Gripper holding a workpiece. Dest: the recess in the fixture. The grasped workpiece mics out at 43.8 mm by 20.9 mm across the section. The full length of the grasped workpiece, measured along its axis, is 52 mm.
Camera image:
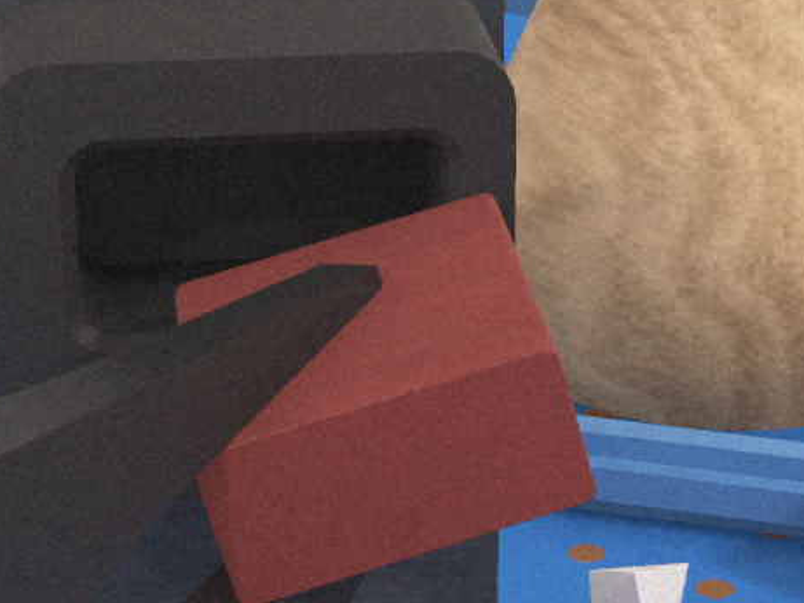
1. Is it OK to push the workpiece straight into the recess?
Not yet. Roll the workpiece 15 deg clockwise, as seen from its rear end. Shift the workpiece 9.4 mm left and 11.1 mm towards the camera. Then push it straight in.
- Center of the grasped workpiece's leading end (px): (354, 306)
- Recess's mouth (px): (266, 241)
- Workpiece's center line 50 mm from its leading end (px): (396, 473)
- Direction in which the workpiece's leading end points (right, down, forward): [-0.20, -0.32, 0.93]
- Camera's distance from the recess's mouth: 37.3 cm
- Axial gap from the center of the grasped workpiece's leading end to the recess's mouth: 2.1 mm
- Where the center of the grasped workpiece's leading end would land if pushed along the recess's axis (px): (353, 300)
